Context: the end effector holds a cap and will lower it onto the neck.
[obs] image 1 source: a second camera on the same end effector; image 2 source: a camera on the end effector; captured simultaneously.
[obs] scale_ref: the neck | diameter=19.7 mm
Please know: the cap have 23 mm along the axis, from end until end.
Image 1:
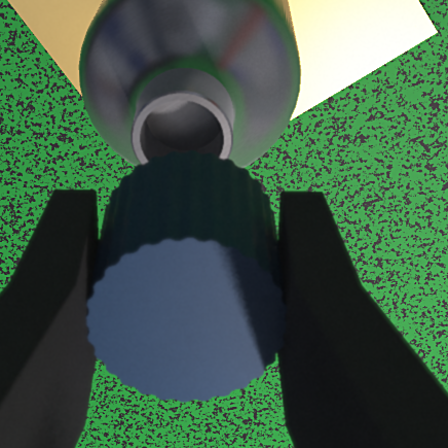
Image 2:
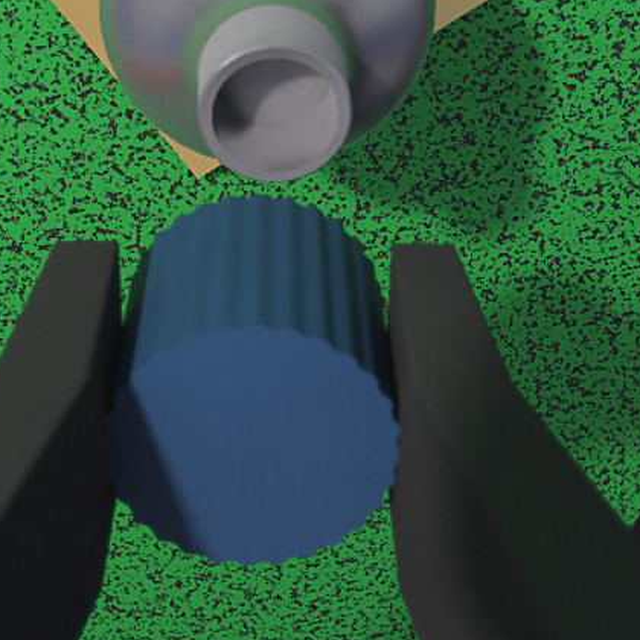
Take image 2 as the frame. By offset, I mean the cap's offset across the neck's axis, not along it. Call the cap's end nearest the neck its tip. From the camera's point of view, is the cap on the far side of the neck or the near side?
The far side
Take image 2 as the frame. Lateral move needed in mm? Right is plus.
3.3 mm
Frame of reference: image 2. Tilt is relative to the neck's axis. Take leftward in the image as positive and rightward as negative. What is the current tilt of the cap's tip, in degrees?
-2°
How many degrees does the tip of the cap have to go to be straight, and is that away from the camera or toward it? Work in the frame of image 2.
2°, toward the camera
